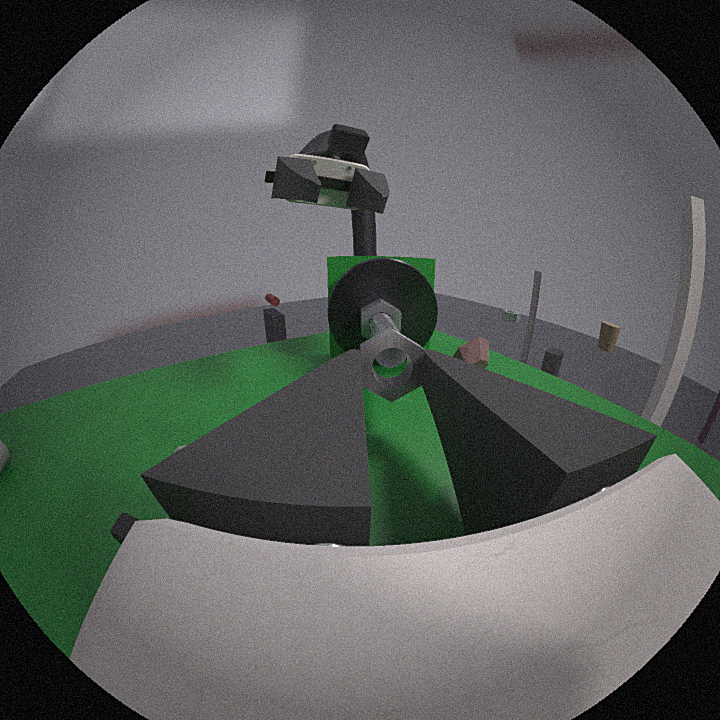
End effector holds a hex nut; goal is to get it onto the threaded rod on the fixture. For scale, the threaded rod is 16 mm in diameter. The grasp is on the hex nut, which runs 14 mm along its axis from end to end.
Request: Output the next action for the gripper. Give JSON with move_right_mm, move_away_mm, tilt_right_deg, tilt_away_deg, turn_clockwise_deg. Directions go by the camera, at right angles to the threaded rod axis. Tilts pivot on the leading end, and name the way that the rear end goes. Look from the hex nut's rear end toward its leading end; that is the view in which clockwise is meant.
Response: {"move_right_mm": 1.8, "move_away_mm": -1.3, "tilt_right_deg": -2, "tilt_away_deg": 11, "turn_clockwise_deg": 0}

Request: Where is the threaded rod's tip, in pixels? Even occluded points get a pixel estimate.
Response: (391, 353)

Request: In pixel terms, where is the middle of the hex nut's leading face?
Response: (389, 360)

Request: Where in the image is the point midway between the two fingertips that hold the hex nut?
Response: (390, 363)

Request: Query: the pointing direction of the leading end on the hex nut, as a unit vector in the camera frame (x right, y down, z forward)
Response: [0.02, -0.22, 0.98]

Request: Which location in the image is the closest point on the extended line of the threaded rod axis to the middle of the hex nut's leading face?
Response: (392, 356)
